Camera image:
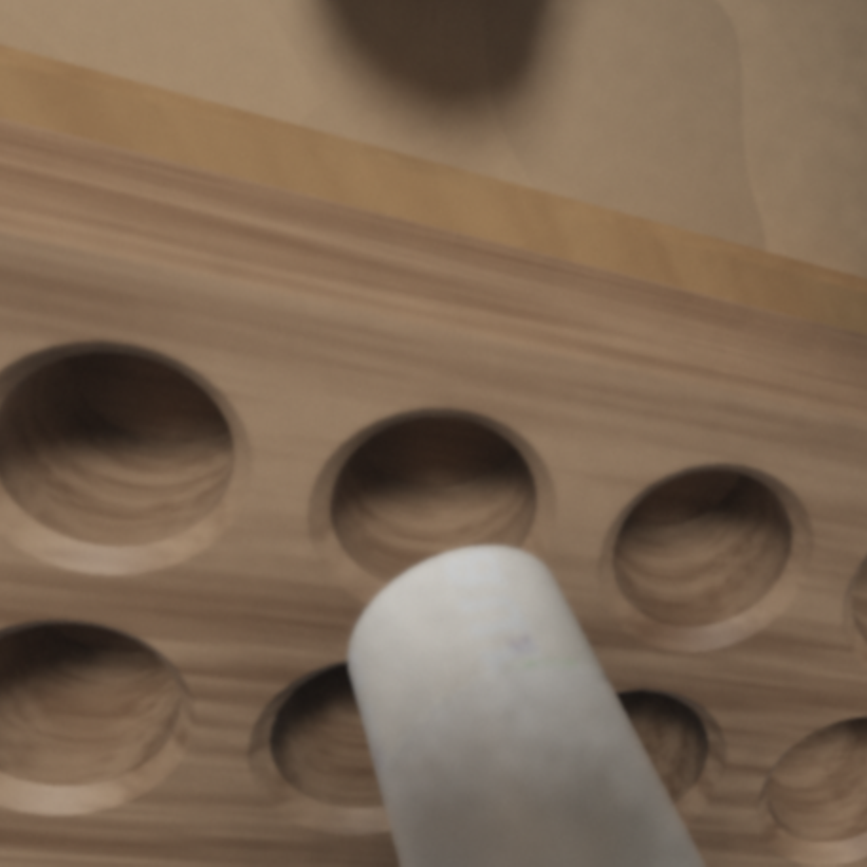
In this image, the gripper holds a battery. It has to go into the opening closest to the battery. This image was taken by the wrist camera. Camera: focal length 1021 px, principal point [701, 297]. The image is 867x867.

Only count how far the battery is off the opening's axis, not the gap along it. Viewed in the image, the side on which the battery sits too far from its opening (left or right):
Right
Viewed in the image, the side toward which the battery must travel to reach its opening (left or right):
Left
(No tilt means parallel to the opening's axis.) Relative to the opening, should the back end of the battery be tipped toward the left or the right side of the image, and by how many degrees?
Toward the left side, 16 degrees
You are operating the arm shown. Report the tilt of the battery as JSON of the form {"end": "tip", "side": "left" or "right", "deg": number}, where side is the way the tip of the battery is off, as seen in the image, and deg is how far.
{"end": "tip", "side": "left", "deg": 16}
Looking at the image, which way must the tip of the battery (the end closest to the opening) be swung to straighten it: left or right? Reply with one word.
right
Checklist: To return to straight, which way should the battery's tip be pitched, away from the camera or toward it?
The tip should be pitched 7° away from the camera.
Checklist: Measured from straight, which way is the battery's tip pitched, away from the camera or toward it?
The tip is pitched 7° toward the camera.
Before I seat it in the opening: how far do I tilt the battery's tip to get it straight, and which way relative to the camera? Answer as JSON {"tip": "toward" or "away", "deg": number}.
{"tip": "away", "deg": 7}
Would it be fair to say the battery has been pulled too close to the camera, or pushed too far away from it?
pushed
